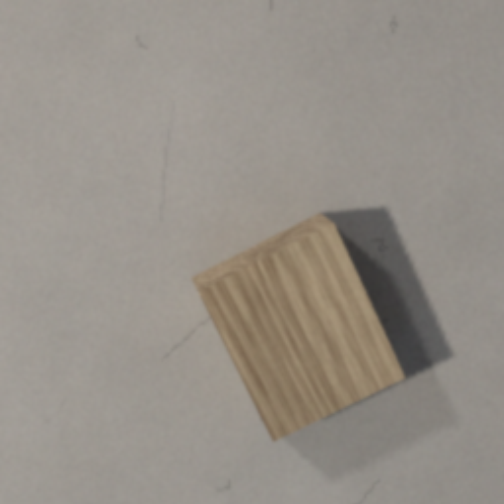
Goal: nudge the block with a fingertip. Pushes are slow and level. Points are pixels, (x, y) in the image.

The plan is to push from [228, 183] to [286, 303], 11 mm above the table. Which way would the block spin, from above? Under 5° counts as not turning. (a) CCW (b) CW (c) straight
c
